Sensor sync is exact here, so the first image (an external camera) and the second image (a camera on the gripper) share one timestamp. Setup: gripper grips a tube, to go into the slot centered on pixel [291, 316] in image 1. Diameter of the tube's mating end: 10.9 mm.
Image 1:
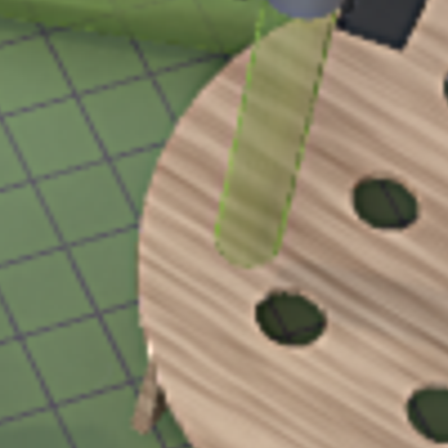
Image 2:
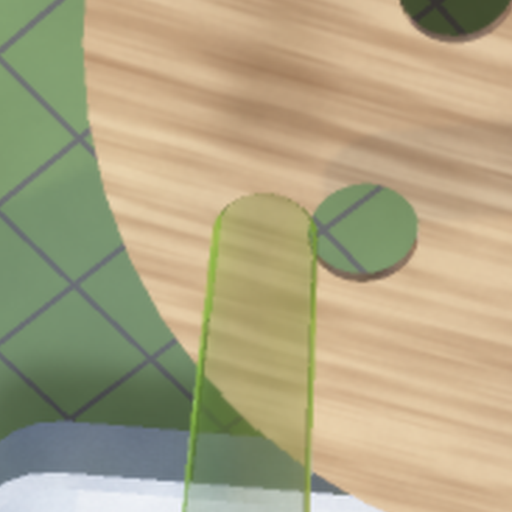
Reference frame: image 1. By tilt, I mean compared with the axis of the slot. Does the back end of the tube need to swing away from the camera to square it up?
Yes
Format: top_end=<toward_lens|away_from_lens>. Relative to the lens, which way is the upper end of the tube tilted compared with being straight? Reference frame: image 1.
top_end=toward_lens
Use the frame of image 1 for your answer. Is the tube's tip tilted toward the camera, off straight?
No.
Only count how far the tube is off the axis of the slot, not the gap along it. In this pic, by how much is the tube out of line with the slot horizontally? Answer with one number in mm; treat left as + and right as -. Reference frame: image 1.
+11 mm
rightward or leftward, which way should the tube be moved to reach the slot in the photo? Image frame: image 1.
rightward
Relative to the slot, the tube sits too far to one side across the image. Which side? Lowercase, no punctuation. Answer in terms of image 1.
left
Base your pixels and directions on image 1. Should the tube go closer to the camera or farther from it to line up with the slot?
Closer
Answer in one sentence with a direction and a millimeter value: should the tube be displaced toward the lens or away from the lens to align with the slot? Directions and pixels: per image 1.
It should be displaced 5 mm toward the lens.
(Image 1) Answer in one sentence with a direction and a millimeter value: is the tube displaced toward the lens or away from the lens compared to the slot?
It is displaced 5 mm away from the lens.
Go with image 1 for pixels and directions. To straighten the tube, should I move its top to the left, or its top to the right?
Top to the right
